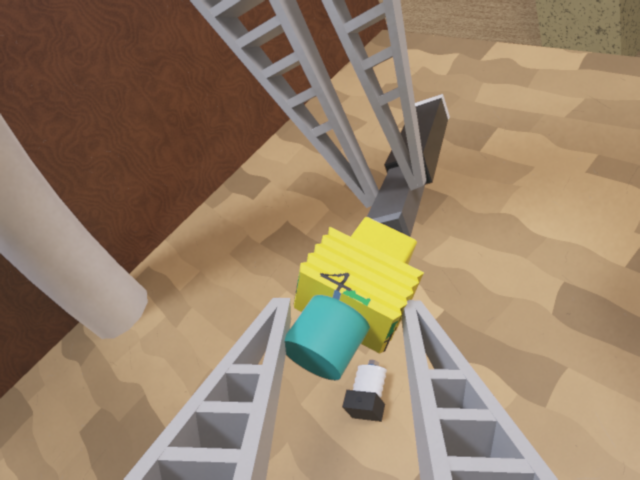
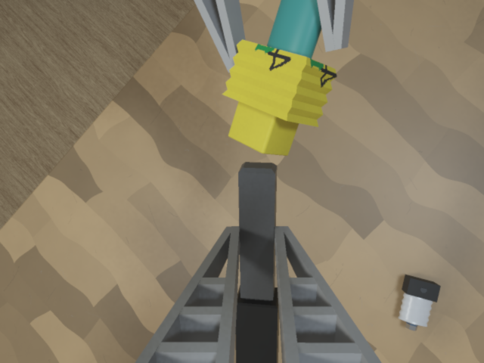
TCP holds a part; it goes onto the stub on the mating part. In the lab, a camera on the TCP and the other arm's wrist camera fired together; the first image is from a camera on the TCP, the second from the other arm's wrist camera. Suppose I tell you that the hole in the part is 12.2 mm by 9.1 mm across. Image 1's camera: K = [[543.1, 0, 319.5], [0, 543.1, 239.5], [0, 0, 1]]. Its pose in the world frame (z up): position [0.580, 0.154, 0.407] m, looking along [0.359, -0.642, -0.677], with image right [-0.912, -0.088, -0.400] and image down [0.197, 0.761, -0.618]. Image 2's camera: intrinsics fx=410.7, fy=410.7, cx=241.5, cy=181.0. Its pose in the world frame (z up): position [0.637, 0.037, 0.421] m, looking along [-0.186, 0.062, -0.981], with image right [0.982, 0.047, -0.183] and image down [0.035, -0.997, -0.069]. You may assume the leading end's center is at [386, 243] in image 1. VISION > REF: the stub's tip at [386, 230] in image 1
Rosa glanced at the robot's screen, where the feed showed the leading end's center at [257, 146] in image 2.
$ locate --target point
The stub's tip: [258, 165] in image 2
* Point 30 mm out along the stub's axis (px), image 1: [366, 284]
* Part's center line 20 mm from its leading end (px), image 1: [355, 290]
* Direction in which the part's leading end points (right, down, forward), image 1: [0.47, -0.59, 0.66]
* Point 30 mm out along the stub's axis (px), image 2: [258, 65]
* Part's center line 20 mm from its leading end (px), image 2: [278, 82]
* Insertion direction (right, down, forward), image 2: [0.01, 0.93, 0.35]
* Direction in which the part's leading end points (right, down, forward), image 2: [-0.30, 0.92, 0.26]
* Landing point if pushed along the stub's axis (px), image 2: [257, 163]
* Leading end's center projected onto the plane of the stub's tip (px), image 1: [389, 234]
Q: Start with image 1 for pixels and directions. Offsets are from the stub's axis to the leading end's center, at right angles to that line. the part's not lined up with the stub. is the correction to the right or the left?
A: to the left
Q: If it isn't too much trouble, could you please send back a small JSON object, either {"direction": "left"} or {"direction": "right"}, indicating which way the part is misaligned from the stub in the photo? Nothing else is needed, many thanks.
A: {"direction": "right"}
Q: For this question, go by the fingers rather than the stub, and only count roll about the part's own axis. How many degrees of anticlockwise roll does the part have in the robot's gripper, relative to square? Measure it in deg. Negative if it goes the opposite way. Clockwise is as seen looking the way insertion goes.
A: -11
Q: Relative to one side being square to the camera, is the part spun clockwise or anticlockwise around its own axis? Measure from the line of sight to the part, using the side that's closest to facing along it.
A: Anticlockwise
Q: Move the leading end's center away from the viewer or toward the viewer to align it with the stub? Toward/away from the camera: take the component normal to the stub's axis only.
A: Toward
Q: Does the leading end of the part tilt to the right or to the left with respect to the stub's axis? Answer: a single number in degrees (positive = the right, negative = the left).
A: 9
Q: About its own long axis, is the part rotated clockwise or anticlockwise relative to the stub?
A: Clockwise
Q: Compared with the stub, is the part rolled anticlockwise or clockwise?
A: Clockwise
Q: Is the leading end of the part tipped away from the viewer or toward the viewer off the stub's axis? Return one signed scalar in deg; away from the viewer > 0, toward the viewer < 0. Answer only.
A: -16
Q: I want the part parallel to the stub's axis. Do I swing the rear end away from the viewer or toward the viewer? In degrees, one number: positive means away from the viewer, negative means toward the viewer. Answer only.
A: -16
